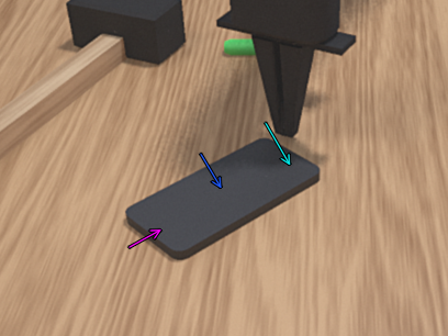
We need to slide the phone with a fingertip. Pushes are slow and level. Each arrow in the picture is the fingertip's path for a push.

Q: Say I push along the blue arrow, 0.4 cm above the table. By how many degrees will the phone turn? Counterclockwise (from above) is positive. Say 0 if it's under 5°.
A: 0

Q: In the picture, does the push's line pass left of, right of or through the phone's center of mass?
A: Through it

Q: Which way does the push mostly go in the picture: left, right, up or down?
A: down
